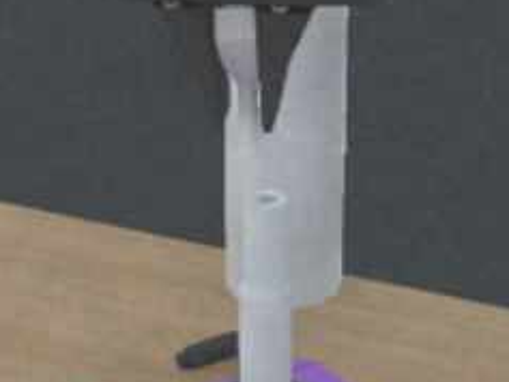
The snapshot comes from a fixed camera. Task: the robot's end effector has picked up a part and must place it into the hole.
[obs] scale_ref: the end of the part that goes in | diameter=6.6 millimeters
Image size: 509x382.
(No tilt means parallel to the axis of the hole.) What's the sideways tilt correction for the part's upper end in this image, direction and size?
Right, 2.0°
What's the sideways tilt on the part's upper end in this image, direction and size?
Left, 2.0°
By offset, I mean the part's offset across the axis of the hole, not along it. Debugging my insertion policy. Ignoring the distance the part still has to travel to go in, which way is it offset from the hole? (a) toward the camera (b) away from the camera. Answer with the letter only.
a
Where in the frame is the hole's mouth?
(265, 198)
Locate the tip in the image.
(252, 205)
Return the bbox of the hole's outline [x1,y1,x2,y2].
[253, 194, 277, 203]
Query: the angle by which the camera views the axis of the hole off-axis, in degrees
66.5
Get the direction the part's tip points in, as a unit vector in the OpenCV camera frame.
[0.09, 0.90, 0.43]
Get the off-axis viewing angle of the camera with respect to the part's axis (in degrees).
66.7
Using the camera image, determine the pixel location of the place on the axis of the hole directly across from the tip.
(265, 194)
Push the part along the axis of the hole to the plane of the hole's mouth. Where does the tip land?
(252, 209)
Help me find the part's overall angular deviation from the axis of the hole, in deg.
2.0
